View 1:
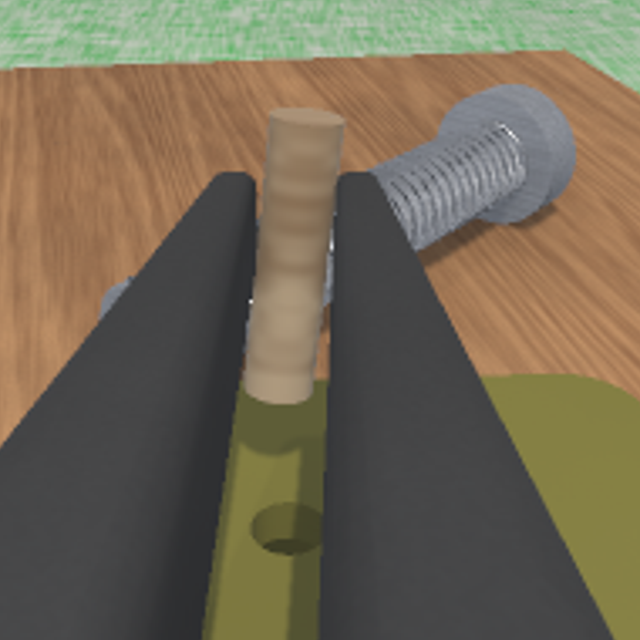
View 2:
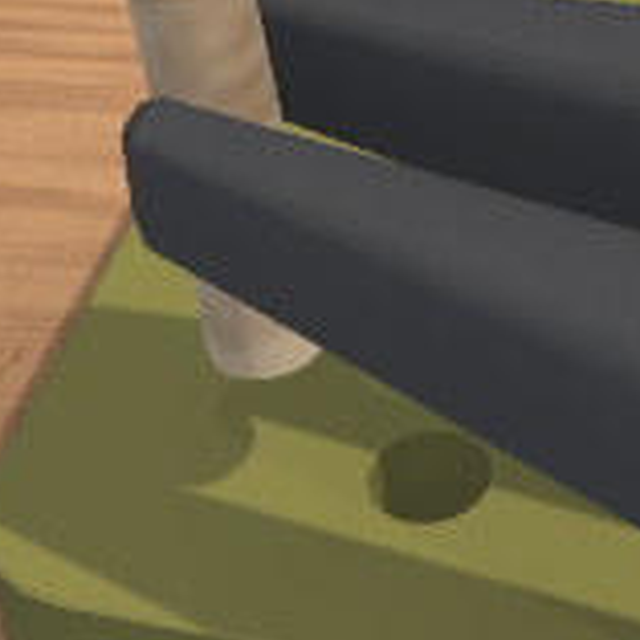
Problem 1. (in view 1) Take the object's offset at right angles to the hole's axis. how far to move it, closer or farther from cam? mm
closer, 10 mm
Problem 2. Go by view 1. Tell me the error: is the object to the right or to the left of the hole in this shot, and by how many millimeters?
To the left, 2 millimeters
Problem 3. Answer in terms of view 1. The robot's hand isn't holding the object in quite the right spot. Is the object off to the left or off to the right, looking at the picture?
It's off to the left.
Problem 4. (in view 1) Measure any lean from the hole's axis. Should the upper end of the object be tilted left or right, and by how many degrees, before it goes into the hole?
Left, 4 degrees
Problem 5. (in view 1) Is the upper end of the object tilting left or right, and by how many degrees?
Right, 4 degrees
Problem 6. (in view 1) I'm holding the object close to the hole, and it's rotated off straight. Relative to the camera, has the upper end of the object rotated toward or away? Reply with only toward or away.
away
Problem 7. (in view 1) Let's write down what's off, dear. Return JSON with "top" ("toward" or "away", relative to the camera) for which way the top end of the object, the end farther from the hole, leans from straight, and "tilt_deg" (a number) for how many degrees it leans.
{"top": "away", "tilt_deg": 6}
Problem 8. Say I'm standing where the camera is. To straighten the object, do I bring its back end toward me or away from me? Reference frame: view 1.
Toward
